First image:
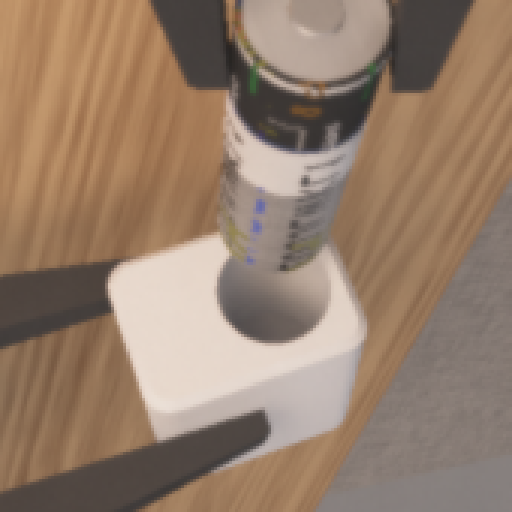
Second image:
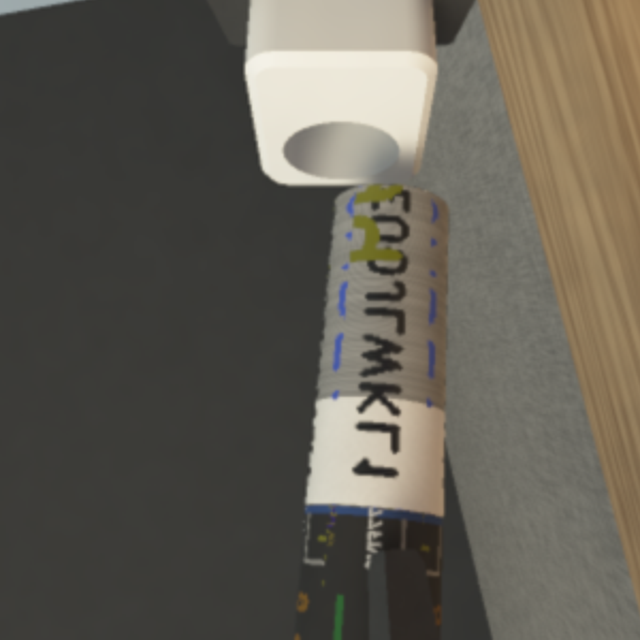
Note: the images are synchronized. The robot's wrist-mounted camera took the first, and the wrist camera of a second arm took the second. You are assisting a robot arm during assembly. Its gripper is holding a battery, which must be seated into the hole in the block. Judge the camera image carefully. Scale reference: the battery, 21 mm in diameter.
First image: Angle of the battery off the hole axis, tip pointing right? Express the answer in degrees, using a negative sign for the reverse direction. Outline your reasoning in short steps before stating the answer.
Tip at (274, 220)
50 mm back along its center line: (300, 90)
If it were straight, that would be at (278, 70)
The difference has a component of 22.8 px right
At about 6.95 px/mm, that's 22.8 / 6.95 = 3.3 mm
Its tail end leans asin(3.3 / 50) = 4° that way, so its tip points left
=> -4
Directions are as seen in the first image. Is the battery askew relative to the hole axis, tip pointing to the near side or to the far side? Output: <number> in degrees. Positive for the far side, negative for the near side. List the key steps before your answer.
If it were straight, the battery would be seen about 26° from end-on
It's seen about 22° from end-on
Its tail end leans 26 - 22 = 4° to the near side, so its tip points to the far side
=> 4
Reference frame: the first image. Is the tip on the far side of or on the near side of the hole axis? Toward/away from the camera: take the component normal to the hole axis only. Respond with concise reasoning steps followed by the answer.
The first image: tip at (274, 220), hole at (273, 289)
The second image: tip at (391, 206), hole at (341, 152)
Let g be the gap along the axis, d the offset away from the first image's camera, and s the offset to the right in the first image
s ≈ -0.3 mm
In the first image it looks 12.8 mm out along the axis: 0.38 g + 0.93 d = 12.8
In the second image it looks 10.0 mm out along the axis: 0.87 g + 0.18 d + 0.46 s = 10.0
Solving: g = 9.6 mm, d = 9.8 mm
=> far side
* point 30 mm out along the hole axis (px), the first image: (276, 220)
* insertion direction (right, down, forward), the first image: [-0.06, 0.44, 0.90]
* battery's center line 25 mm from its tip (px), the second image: (383, 342)
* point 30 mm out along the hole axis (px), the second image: (341, 308)
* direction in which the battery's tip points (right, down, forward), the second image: [0.08, -0.87, 0.49]
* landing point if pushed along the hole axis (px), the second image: (390, 160)
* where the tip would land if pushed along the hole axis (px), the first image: (273, 242)
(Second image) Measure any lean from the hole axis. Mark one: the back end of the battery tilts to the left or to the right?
left
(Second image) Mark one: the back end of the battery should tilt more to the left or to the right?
right
